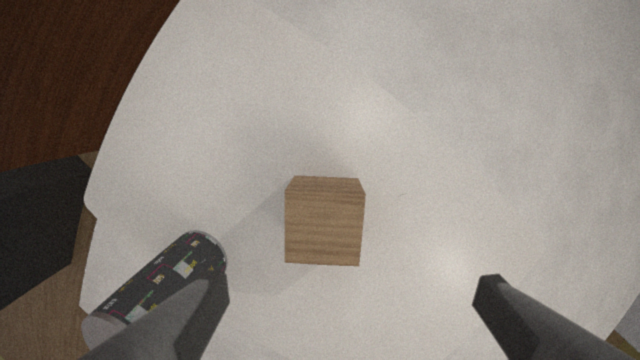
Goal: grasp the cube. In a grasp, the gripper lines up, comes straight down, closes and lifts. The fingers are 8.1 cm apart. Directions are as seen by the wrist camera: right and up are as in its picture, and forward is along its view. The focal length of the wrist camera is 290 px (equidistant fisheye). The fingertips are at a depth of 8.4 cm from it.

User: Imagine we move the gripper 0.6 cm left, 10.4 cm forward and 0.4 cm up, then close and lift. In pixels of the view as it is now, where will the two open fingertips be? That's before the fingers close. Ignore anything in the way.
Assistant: (266, 226) and (388, 230)

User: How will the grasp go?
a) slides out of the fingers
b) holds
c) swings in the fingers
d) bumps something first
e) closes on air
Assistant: b

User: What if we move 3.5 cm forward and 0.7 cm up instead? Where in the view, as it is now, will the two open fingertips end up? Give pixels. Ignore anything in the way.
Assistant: (251, 244) and (438, 249)

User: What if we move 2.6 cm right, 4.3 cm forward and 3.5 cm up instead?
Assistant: (313, 178) and (481, 184)
